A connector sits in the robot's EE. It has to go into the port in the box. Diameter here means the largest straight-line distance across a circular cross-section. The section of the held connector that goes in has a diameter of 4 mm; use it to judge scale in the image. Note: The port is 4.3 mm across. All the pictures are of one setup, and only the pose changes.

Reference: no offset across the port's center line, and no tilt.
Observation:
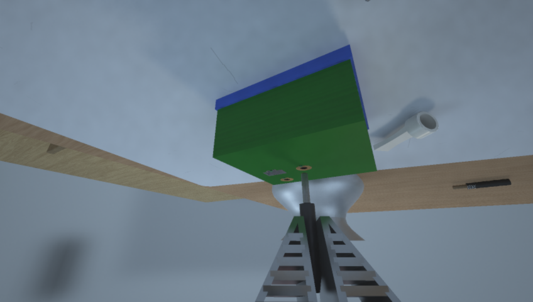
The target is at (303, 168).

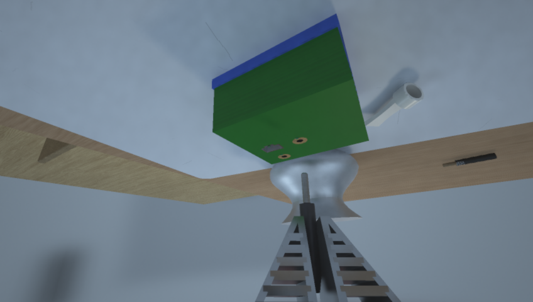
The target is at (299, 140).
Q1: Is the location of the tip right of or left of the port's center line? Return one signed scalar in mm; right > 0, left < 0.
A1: -0.2
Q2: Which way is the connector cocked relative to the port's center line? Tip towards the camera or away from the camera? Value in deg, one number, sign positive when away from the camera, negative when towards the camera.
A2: 1
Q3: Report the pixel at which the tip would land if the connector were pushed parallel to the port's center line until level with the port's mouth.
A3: (299, 141)

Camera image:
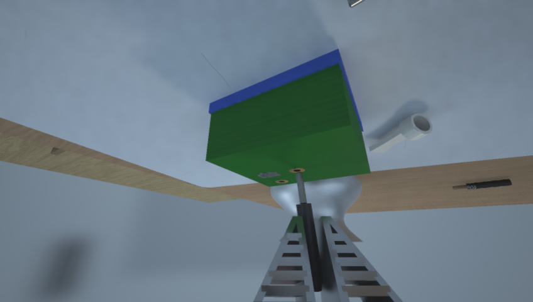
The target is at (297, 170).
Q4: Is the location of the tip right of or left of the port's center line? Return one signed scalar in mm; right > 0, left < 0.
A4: 0.9
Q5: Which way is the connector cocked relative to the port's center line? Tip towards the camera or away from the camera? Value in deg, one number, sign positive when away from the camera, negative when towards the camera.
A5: -6
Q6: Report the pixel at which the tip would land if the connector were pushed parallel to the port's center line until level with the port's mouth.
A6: (298, 168)

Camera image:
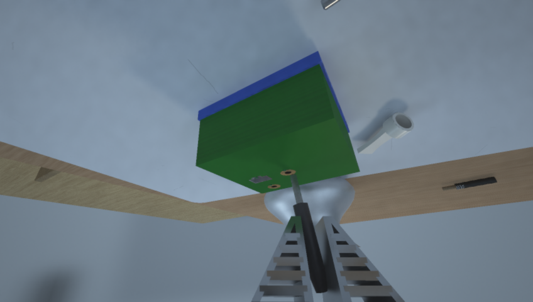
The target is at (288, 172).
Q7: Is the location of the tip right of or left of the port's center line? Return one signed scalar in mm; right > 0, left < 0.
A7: 2.8
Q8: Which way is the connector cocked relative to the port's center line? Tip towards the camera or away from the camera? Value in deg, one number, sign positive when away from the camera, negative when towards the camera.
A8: -1
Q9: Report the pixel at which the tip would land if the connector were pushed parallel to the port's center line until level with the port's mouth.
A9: (292, 171)

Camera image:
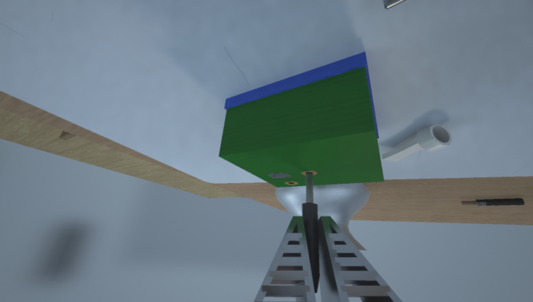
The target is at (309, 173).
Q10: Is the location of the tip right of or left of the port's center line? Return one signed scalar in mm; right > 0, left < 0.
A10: 0.0
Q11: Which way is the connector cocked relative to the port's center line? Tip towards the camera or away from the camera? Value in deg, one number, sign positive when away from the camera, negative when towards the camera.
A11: 0
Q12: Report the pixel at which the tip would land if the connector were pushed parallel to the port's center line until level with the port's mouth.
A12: (309, 173)

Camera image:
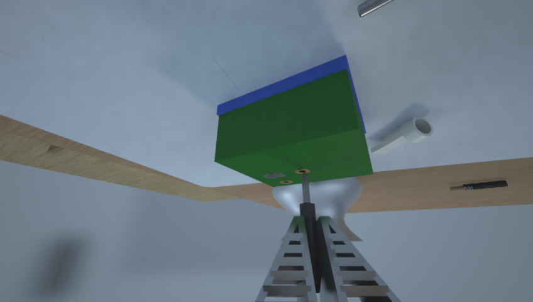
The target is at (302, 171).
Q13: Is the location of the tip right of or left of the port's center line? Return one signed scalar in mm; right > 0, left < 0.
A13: 1.1
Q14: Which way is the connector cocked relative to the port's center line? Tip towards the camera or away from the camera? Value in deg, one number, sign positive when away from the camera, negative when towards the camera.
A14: 0
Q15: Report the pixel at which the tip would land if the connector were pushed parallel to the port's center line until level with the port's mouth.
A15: (304, 169)

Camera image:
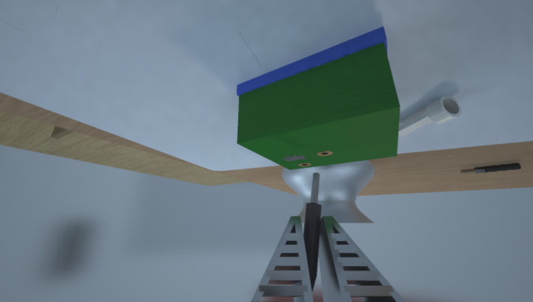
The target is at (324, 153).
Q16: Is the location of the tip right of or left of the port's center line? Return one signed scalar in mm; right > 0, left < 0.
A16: -5.8
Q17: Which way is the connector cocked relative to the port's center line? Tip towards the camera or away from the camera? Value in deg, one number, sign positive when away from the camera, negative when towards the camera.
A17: 4
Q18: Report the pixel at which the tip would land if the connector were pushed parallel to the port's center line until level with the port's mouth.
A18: (314, 153)

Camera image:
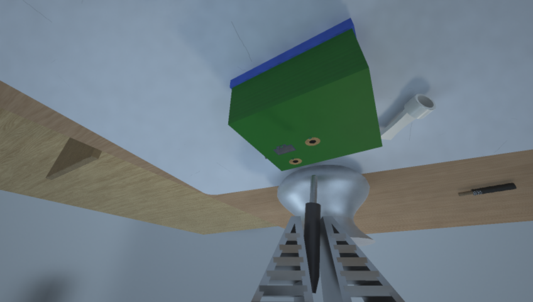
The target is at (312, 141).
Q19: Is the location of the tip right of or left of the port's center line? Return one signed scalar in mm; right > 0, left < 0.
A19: -2.2
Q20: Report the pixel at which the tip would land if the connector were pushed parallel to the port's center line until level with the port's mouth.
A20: (310, 147)
